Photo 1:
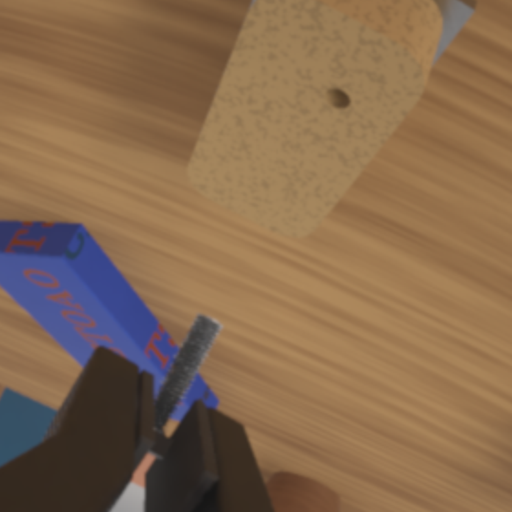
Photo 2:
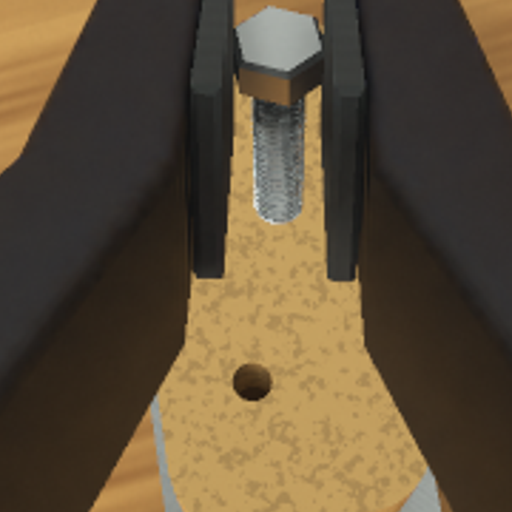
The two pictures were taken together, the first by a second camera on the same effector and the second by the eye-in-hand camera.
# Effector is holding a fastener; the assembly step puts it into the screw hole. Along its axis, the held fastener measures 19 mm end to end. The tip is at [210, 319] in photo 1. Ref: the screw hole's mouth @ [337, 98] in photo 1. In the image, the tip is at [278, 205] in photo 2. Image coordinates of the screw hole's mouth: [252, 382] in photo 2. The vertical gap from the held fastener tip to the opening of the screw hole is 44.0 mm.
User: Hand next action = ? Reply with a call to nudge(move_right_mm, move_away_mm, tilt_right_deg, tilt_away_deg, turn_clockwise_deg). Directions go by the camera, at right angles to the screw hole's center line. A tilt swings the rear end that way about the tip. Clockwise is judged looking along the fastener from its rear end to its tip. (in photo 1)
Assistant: nudge(3.5, -3.2, 3, -15, 0)
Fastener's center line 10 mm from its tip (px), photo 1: [175, 385]
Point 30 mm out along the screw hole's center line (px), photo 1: [275, 238]
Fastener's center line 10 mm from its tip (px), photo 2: [278, 126]
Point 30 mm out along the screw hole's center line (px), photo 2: [248, 303]
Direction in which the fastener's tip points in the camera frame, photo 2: [0.00, 0.68, 0.73]
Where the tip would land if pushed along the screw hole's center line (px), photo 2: [276, 347]
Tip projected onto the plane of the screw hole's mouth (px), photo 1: [312, 101]
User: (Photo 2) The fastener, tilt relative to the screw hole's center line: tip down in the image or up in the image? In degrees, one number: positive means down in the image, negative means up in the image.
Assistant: 15.1
